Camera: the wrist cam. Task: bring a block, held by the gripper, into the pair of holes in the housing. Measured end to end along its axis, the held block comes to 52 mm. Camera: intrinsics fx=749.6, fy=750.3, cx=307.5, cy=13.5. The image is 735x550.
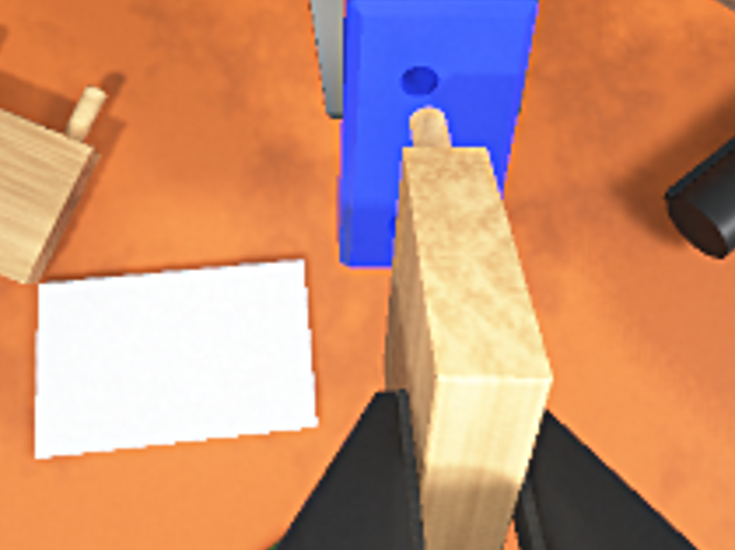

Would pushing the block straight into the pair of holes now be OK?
Yes. It's lined up and straight, so guide it straight in.
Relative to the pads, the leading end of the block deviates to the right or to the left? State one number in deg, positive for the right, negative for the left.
0
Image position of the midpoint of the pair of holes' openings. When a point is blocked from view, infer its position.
(411,158)
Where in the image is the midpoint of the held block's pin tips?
(418,198)
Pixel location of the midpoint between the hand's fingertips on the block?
(450,402)
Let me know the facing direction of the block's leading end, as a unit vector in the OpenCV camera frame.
[0.01, -0.52, 0.85]
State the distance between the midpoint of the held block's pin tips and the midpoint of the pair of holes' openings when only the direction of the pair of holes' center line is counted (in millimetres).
11 mm
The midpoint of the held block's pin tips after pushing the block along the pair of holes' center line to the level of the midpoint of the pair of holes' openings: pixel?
(411,158)
